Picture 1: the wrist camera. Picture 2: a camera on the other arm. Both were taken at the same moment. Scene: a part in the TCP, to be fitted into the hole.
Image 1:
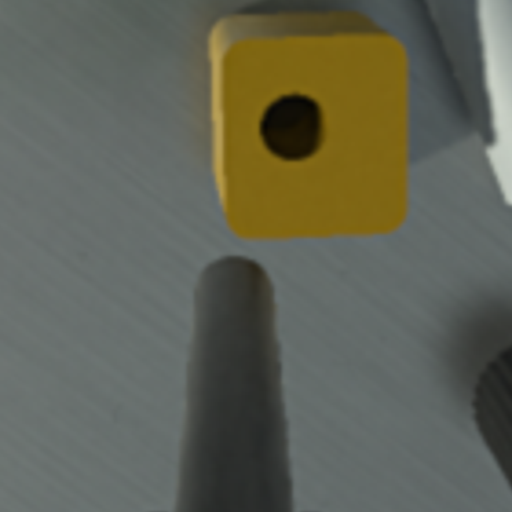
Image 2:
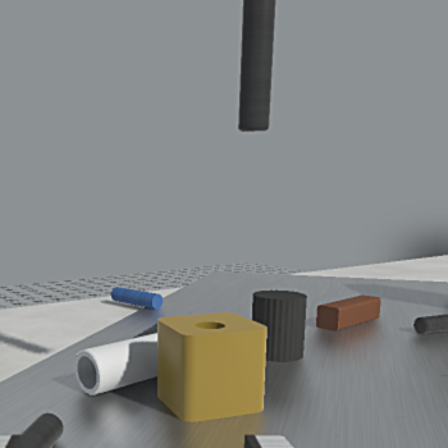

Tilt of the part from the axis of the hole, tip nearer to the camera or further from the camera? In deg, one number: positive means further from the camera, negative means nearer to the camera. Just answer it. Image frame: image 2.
+4
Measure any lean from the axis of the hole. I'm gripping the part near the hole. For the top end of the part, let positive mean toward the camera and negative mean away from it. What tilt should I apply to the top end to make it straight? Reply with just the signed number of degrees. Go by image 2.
-4
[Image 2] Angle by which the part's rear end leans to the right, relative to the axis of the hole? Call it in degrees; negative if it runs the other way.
0
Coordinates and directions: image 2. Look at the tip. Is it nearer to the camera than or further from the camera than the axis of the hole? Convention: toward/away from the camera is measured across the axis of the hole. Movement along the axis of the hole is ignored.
Nearer
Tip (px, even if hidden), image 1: (234, 292)
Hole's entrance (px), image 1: (294, 127)
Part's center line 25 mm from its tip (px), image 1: (234, 356)
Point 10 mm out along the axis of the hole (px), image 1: (300, 139)
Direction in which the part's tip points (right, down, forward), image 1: [0.00, -0.18, 0.98]
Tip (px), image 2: (253, 130)
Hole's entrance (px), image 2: (209, 325)
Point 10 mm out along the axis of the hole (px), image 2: (210, 299)
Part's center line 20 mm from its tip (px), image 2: (256, 65)
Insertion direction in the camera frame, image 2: [0.01, 0.98, 0.20]
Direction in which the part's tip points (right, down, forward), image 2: [0.01, 0.96, 0.27]
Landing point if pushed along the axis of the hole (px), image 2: (245, 333)
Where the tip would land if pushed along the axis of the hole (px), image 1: (206, 170)
